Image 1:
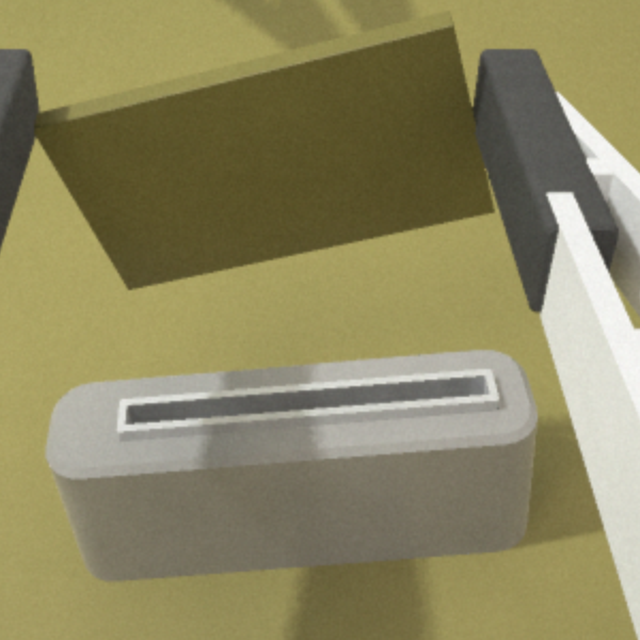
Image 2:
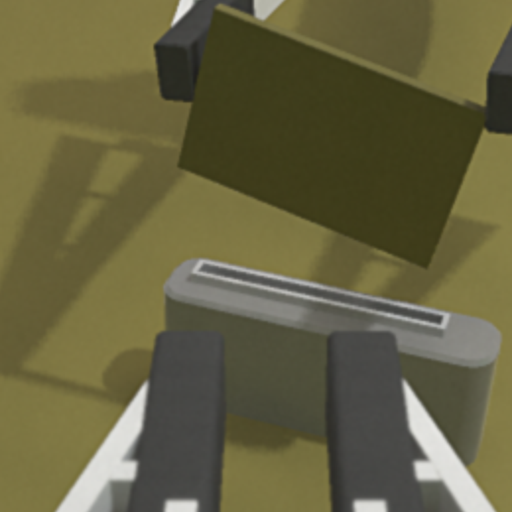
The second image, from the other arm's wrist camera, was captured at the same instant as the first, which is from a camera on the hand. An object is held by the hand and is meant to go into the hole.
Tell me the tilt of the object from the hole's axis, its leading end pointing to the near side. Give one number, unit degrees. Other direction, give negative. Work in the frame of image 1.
-4
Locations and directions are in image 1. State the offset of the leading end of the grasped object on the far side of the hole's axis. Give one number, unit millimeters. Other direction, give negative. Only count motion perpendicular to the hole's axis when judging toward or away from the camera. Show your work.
Image 1: leading end at (305, 245), hole at (305, 399)
Image 2: leading end at (302, 214), hole at (318, 293)
Let g be the gap along the axis, d the offset away from image 1's camera, and s the offset to the right in image 1
s ≈ 2.9 mm
In image 1 it looks 25.8 mm out along the axis: 0.61 g + 0.79 d - 0.01 s = 25.8
In image 2 it looks 18.6 mm out along the axis: 0.83 g - 0.55 d + 0.13 s = 18.6
Solving: g = 28.9 mm, d = 10.4 mm
Answer: 10.4
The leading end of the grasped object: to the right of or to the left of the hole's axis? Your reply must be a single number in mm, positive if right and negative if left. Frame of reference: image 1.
2.9
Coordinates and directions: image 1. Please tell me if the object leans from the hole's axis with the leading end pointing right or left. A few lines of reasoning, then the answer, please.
Leading end at (305, 245)
30 mm back along its center line: (256, 124)
If it were straight, that would be at (292, 108)
The difference has a component of 37.5 px left
At about 6.33 px/mm, that's 37.5 / 6.33 = 5.9 mm
Its top leans asin(5.9 / 30) = 11° that way, so its leading end points right
Answer: Right
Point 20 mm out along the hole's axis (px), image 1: (297, 325)
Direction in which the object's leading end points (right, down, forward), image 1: [0.29, 0.73, 0.62]
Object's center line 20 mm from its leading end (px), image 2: (325, 142)
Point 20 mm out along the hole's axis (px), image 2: (323, 227)
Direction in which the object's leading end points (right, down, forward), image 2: [-0.25, 0.77, 0.59]
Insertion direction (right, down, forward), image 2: [-0.04, 0.78, 0.62]
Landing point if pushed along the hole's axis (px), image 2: (296, 311)
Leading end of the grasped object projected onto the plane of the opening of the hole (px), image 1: (316, 354)
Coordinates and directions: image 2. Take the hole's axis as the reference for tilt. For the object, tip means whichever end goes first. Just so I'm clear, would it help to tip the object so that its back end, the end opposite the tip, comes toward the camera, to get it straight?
Yes
